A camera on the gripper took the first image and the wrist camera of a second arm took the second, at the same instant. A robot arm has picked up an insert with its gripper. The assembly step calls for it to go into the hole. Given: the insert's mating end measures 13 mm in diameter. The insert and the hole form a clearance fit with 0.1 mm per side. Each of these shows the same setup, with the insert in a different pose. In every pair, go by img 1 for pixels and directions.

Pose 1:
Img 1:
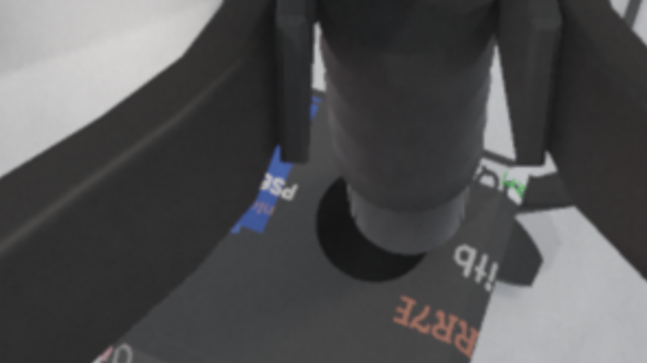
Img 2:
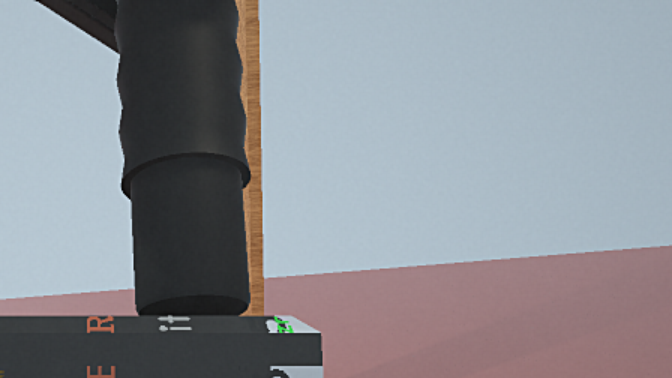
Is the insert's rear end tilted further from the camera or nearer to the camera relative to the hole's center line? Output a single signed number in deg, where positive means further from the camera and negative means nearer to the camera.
-1
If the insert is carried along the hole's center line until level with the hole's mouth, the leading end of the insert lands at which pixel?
(406, 207)

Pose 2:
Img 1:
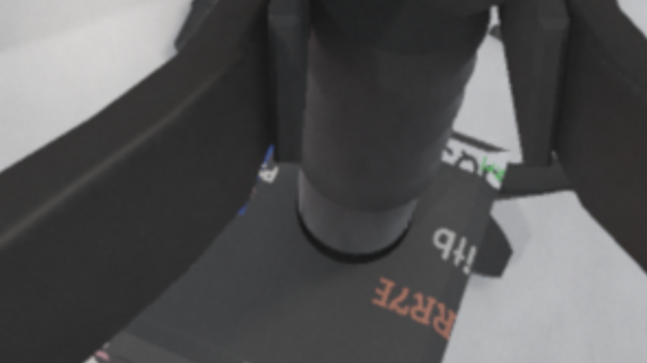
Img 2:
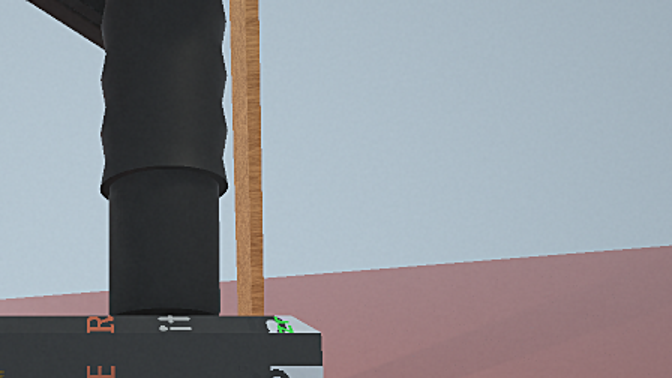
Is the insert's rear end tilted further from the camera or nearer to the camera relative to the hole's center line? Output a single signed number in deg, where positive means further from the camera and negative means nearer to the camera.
0
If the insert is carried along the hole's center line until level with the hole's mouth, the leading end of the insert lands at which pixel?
(354, 205)

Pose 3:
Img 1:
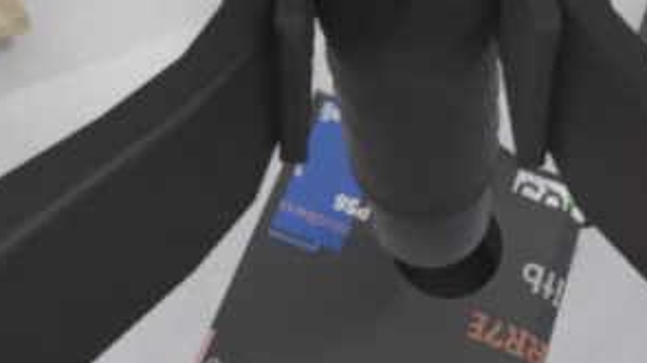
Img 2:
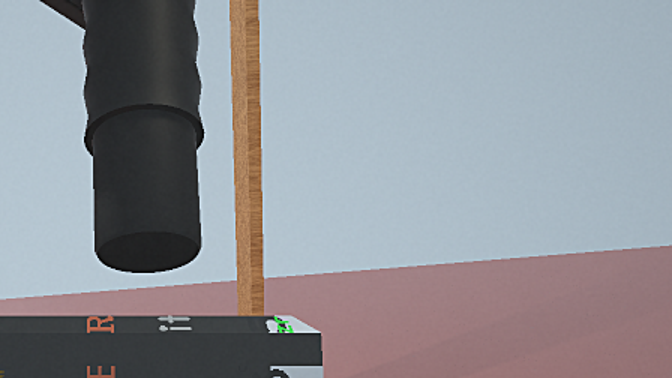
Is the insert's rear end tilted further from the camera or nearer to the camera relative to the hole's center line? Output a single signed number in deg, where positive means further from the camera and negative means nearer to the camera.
0
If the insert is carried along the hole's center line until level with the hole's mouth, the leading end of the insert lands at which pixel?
(424, 247)

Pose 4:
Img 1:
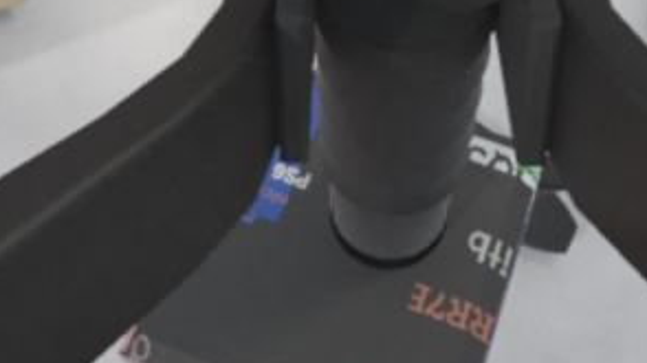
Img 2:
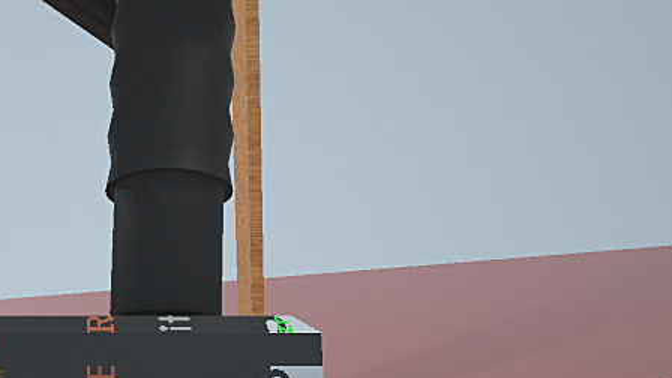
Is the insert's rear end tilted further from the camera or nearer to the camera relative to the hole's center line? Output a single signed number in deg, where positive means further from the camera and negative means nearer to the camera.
2
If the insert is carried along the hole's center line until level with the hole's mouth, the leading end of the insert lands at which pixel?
(389, 209)
